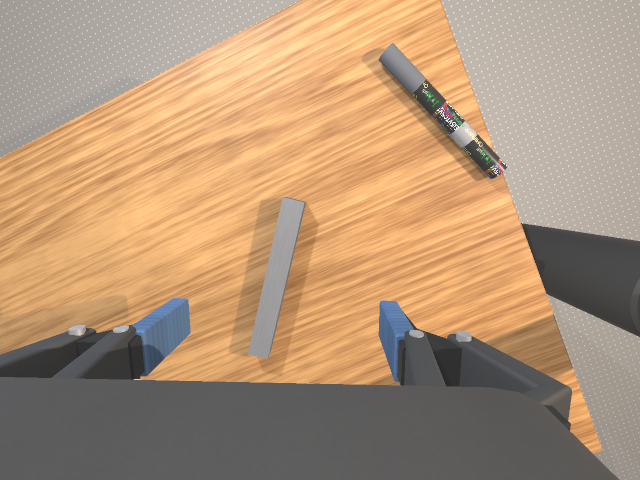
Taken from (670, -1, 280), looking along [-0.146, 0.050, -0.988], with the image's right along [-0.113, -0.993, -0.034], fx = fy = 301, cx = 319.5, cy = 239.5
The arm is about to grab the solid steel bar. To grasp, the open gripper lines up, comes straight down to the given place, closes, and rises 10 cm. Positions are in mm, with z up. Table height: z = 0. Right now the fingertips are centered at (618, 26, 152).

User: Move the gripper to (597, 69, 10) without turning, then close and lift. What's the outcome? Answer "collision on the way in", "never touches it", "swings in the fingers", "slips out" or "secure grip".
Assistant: secure grip

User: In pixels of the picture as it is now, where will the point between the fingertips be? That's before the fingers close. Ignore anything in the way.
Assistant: (263, 280)

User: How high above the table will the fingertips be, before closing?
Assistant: 10 mm

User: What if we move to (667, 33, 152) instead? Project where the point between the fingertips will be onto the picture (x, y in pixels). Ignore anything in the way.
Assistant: (251, 209)

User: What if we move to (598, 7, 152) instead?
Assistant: (329, 353)

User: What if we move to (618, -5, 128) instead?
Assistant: (348, 292)

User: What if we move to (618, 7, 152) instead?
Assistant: (325, 313)
